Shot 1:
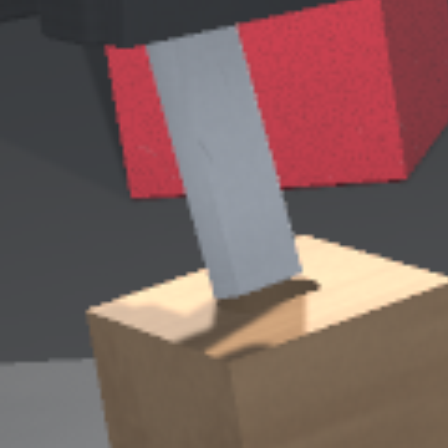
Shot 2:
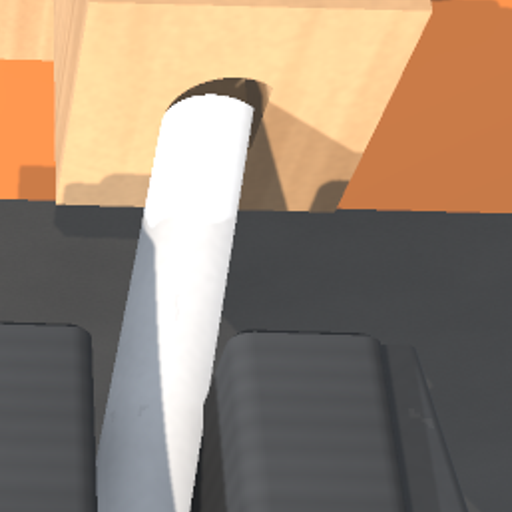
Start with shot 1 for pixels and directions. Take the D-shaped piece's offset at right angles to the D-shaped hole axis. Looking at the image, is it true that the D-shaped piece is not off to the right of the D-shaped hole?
Yes
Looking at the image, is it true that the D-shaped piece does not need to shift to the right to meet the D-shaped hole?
No
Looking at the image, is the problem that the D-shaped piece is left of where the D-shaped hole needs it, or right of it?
It's left of it.
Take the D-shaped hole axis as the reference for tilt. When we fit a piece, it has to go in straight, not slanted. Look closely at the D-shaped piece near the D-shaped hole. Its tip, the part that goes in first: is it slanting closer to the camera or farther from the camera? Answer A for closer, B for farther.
A
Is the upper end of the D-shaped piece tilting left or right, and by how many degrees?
Left, 6 degrees
